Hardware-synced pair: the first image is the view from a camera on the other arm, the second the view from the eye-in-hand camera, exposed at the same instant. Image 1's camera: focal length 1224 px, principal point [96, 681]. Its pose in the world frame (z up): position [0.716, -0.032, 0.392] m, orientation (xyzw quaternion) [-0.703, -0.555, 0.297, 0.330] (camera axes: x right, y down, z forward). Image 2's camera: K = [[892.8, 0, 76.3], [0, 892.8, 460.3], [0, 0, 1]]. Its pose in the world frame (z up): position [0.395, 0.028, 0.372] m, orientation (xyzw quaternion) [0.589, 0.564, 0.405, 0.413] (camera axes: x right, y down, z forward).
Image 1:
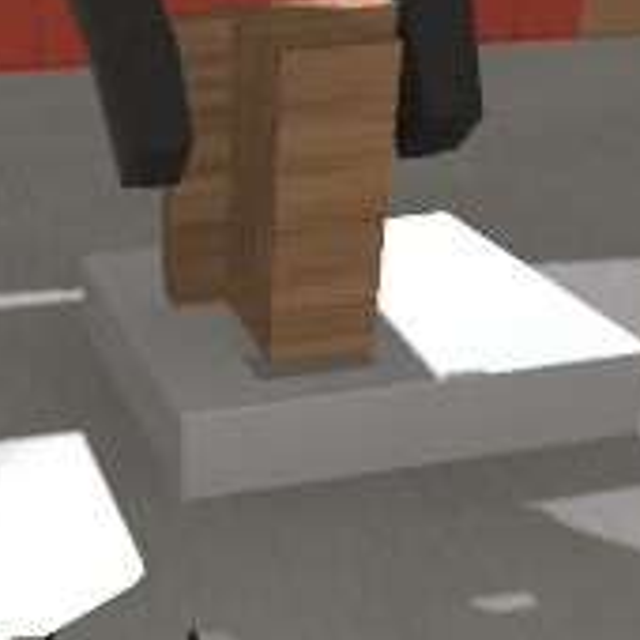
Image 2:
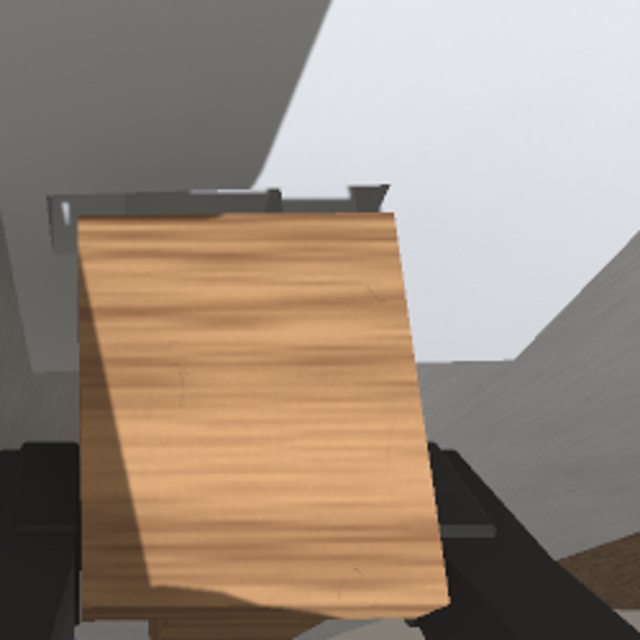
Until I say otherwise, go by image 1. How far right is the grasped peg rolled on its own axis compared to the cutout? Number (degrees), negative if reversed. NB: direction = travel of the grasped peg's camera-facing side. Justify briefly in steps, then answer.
Across its leading end, its midline runs from [185, 327] to [389, 303]
Matched to the cutout, that would run from [186, 328] to [388, 302]
So it's rolled about 2° left
Final answer: -2

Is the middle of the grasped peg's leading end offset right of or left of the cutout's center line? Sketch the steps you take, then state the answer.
Leading end at [288, 315], cutout at [280, 329]
Gap along the axis ≈ 2.3 mm
Pushed straight in, it lands at [288, 327]
Its miss has a component of 7.3 px right
Scale that way ≈ 5.49 px/mm
Offset = 7.3 / 5.49 = 1.3 mm
Final answer: right

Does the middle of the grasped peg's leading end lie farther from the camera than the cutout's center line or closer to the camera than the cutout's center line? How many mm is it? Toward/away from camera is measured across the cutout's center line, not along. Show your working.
Image 1: leading end at [288, 315], cutout at [280, 329]
Image 2: leading end at [213, 292], cutout at [201, 279]
Let g be the gap along the axis, d the offset away from image 1's camera, and s the offset to the right in image 1
s ≈ 1.3 mm
In image 1 it looks 2.5 mm out along the axis: 0.93 g + 0.37 d = 2.5
In image 2 it looks 1.9 mm out along the axis: 0.86 g - 0.45 d + 0.23 s = 1.9
Solving: g = 2.3 mm, d = 0.9 mm
Final answer: 0.9 mm farther
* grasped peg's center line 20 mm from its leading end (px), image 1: [294, 202]
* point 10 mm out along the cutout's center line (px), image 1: [282, 274]
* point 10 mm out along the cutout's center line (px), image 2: [205, 342]
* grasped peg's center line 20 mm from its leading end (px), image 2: [221, 423]
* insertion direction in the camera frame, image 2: [-0.01, -0.94, 0.33]
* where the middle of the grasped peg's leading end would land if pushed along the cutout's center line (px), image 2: [212, 278]

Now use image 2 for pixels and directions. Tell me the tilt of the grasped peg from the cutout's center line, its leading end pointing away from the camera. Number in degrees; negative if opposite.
-1
